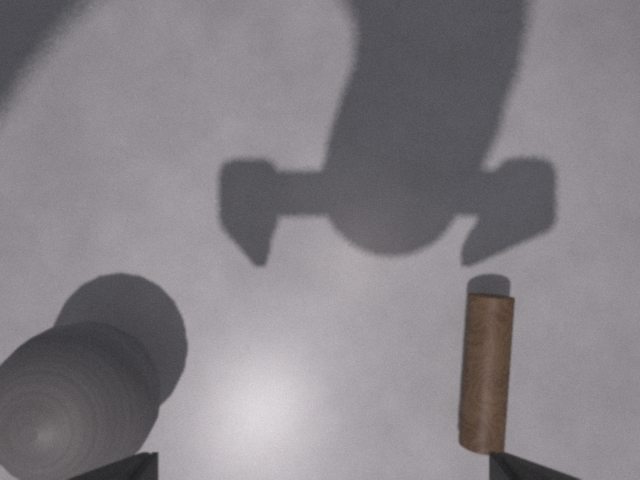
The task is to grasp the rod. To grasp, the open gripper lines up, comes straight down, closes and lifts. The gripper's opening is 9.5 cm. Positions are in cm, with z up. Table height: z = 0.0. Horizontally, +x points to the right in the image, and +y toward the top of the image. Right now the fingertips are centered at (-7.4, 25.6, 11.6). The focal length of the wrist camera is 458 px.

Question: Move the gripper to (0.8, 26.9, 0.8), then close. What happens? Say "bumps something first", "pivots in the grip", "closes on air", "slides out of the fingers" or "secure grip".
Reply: secure grip

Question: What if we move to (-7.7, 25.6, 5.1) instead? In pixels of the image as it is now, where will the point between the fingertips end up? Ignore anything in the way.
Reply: (316, 390)

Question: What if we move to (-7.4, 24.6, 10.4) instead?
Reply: (323, 478)

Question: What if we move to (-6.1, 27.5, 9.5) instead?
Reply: (360, 377)

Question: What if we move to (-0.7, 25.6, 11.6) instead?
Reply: (553, 467)

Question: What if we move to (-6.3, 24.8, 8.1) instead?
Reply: (352, 439)

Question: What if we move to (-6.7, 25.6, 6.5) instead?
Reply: (339, 402)
